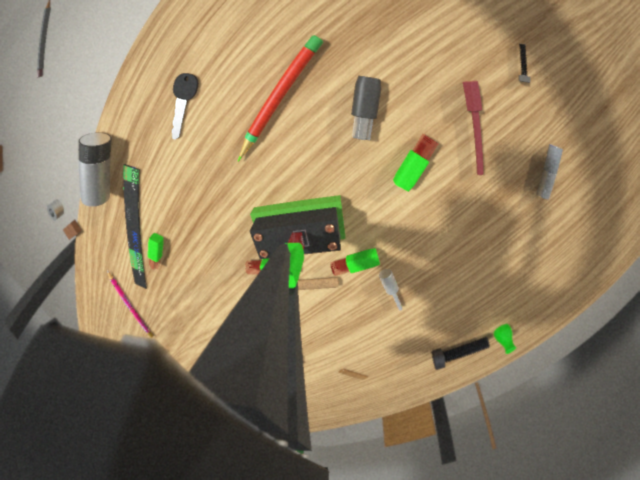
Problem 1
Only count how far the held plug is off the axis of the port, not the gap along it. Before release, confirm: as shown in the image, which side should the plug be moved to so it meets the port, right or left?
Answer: Right
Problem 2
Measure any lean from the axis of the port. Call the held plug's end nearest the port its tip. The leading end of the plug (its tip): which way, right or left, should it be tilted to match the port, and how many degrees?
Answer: Left, 5°
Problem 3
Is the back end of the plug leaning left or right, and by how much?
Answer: Left, 5°
